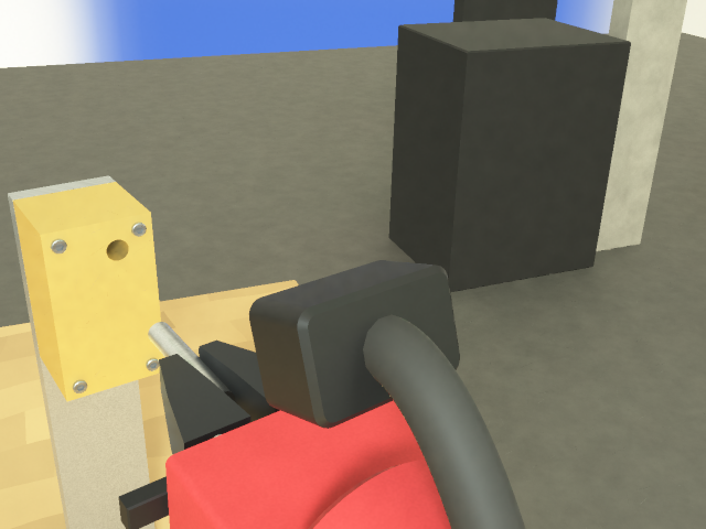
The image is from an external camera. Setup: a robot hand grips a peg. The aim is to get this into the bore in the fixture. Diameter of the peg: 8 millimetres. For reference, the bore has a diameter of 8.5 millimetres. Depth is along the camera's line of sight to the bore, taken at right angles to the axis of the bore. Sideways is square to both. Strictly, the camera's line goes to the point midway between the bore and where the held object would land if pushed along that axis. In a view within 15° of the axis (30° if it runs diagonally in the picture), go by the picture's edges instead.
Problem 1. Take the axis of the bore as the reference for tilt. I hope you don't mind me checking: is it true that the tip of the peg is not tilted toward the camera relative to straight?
No

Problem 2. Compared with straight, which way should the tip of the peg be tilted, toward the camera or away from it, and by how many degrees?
Away from the camera, 5°

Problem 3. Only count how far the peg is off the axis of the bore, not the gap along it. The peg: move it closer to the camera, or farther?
Closer

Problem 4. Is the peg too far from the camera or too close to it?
Too far from the camera, by 14.6 mm.

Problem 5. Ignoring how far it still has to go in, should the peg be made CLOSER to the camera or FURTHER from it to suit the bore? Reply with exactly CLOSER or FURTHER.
CLOSER
